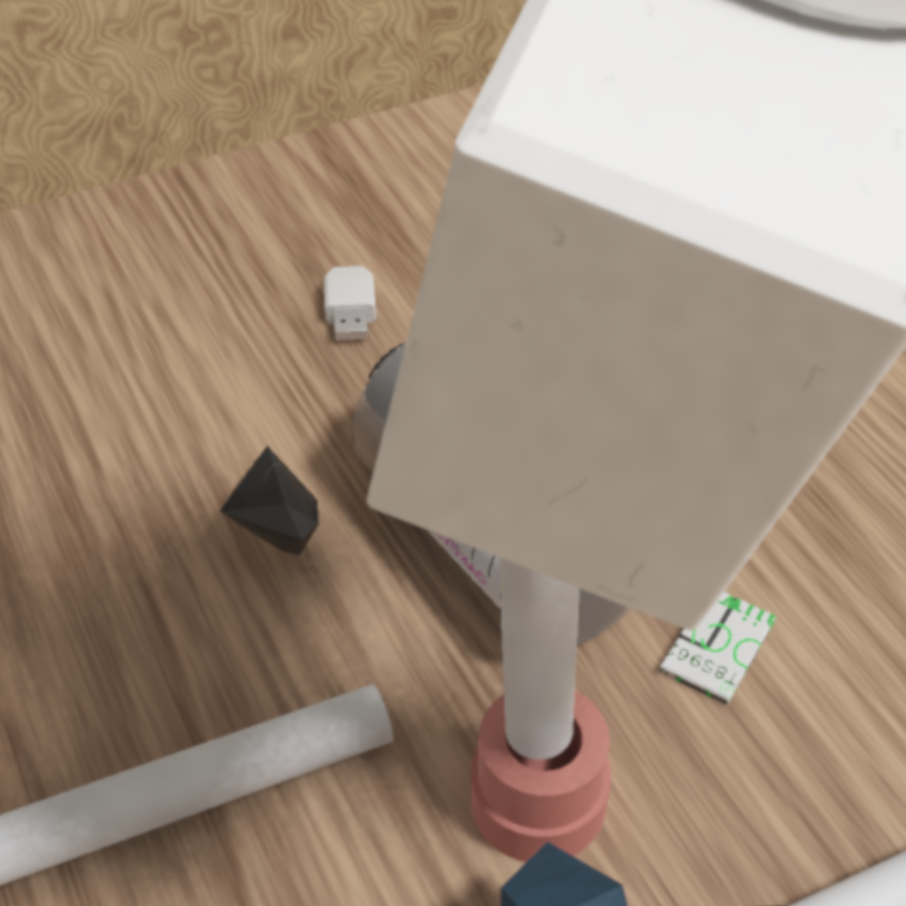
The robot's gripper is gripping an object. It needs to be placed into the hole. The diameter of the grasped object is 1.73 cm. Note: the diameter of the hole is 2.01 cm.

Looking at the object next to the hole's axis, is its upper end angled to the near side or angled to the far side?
Near side
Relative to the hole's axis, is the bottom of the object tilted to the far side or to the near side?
Far side
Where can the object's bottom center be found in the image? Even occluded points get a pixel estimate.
[539, 729]
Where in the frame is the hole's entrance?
[544, 737]
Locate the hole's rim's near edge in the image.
[541, 771]
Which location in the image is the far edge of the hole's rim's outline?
[546, 704]
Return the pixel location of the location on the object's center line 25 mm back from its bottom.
[539, 679]
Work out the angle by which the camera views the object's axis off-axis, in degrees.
28.6 degrees
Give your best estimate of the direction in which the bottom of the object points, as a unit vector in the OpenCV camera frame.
[0.02, 0.60, 0.80]
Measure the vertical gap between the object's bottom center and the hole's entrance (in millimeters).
3.2 mm
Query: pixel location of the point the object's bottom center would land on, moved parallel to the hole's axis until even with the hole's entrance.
[538, 735]
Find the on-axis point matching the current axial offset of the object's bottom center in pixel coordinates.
[544, 730]
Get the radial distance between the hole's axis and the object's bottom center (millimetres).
1.5 mm
